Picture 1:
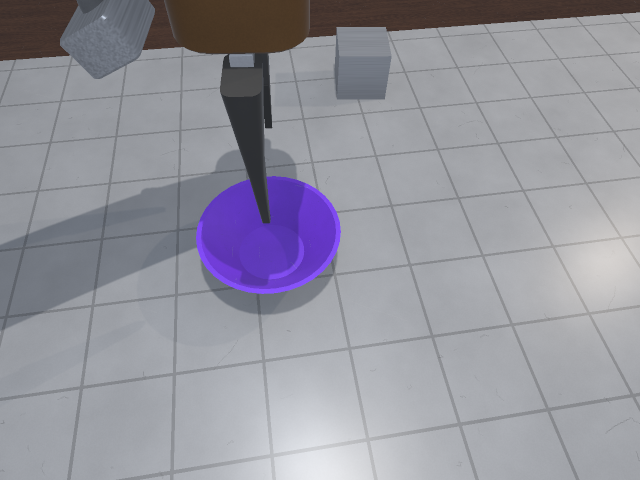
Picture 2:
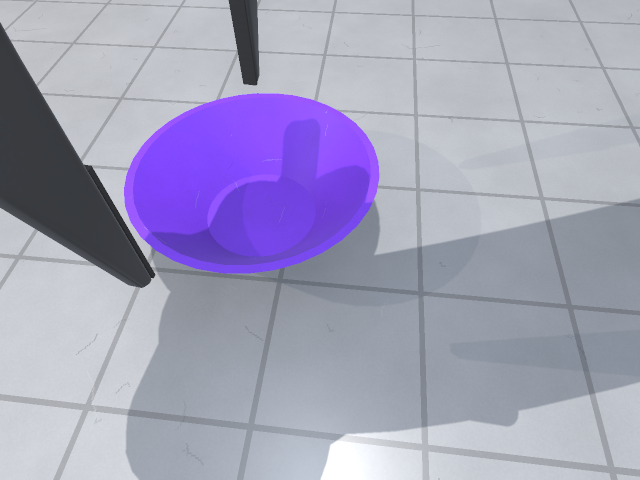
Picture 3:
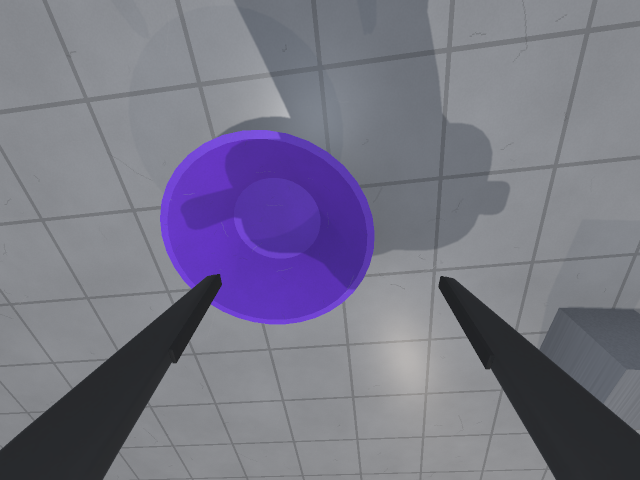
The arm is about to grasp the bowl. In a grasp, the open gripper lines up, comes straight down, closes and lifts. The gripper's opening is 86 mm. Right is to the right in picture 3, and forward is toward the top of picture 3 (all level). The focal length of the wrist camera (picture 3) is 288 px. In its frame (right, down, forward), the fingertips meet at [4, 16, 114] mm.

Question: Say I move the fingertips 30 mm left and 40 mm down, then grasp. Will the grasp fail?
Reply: Yes

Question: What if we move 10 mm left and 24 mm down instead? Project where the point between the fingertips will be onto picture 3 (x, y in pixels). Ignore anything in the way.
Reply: [308, 251]

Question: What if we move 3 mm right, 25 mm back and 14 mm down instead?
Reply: [333, 307]

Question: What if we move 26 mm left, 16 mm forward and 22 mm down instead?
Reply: [270, 220]

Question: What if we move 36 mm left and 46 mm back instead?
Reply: [251, 361]

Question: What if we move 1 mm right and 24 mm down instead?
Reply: [331, 251]

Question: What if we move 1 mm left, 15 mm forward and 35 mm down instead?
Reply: [326, 213]

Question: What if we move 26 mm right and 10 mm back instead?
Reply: [391, 302]
